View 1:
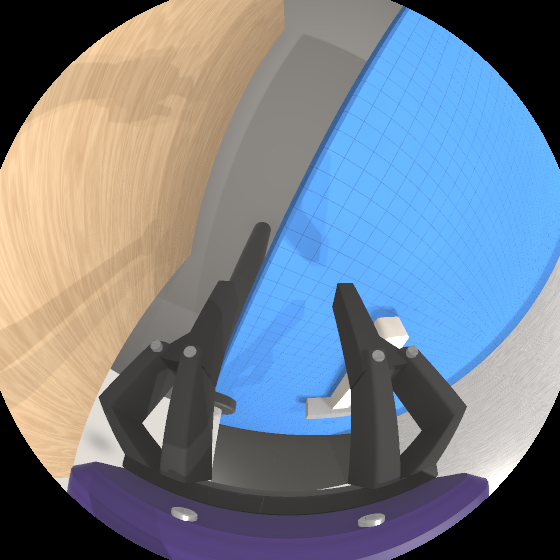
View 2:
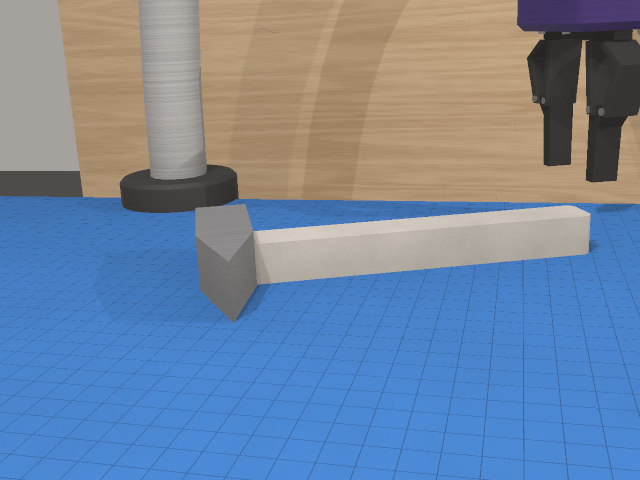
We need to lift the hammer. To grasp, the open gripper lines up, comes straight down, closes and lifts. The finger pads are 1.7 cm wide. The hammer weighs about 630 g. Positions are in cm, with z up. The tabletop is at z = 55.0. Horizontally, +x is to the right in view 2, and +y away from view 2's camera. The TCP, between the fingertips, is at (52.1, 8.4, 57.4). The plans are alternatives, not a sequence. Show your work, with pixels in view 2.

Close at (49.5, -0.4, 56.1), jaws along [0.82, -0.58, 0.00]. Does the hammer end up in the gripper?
Open fingertips: (535, 219) and (628, 230)
Their height above the table: 1.1 cm
Way in: clear.
The fingers overlap it by 1.0 cm from their tips.
They meet a corner or a slope.
That's too steep for friction to hold.
Answer: No

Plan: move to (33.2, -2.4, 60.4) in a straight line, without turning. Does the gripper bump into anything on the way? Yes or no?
Path of the gripper's tip: (577, 171) to (287, 169)
Height above the table: 2.4 cm to 5.4 cm
Nothing is in the way.
Answer: No

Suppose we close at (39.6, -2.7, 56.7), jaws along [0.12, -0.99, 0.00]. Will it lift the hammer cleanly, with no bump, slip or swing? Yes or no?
Open fingertips: (399, 221) and (421, 246)
Their height above the table: 1.7 cm
Way in: clear.
The fingers overlap it by 0.5 cm from their tips.
Width at the pads: 2.6 cm
Once gripped, the pads press on it head-on.
Weight: about 630 g
Center of mass: (245, 250), 8.9 cm horizontally from the middle of where it's gripped
That's more twist than the pads can resist.
Answer: No

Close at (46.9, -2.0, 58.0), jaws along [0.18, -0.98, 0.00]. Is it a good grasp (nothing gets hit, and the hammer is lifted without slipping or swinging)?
Open fingertips: (522, 191) and (566, 211)
Their height above the table: 3.0 cm
Way in: clear.
Between the pads: nothing. They close 0.8 cm short of it.
Answer: No

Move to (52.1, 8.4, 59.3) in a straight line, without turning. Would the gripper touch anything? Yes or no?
Path of the gripper's tip: (577, 171) to (579, 143)
Height above the table: 2.4 cm to 4.3 cm
Nothing is in the way.
Answer: No

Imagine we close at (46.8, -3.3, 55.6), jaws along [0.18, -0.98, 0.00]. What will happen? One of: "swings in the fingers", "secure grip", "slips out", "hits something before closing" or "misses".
Open fingertips: (526, 238) and (571, 264)
Their height above the table: 0.6 cm
Way in: a finger hits the hammer at (509, 210).
Answer: hits something before closing

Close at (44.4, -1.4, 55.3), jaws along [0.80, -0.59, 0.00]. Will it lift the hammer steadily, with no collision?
Open fingertips: (452, 240) and (540, 253)
Their height above the table: 0.3 cm
Way in: a finger hits the hammer at (547, 217).
Answer: No.

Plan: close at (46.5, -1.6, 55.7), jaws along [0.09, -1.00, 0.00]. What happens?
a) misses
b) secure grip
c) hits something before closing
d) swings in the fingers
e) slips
Open fingertips: (517, 228) and (550, 253)
Their height above the table: 0.7 cm
Way in: clear.
The fingers overlap it by 1.5 cm from their tips.
Width at the pads: 2.6 cm
Once gripped, the pads press on it head-on.
Weight: about 630 g
Center of mass: (245, 250), 15.8 cm horizontally from the middle of where it's gripped
That's more twist than the pads can resist.
Answer: d
